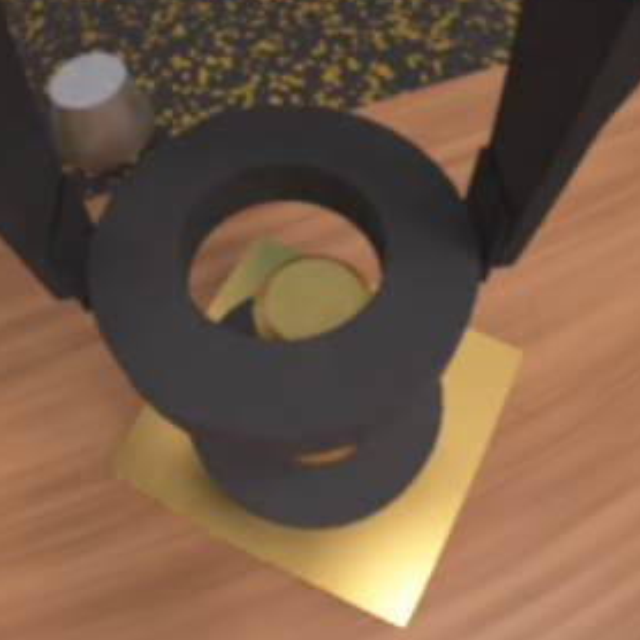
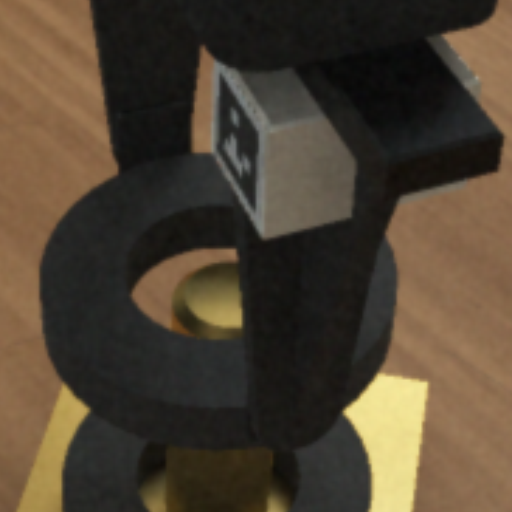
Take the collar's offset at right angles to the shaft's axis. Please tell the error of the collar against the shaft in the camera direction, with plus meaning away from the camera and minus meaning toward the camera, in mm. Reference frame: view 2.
-5.5 mm

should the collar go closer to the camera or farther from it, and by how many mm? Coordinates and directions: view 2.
farther from the camera, 5.5 mm

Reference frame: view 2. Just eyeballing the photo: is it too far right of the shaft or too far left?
It's too far left.

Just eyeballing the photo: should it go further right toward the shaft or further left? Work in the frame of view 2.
It should go further right.
